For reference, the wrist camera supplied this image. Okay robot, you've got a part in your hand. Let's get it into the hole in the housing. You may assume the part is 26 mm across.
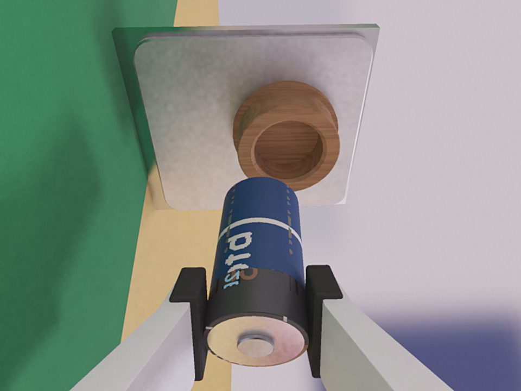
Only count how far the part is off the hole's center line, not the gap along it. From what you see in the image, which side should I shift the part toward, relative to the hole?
The right

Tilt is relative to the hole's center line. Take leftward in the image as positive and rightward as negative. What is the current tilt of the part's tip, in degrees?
-4.1°

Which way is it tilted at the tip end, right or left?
right

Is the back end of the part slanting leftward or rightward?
It slants leftward.

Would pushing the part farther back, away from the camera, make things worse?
Yes
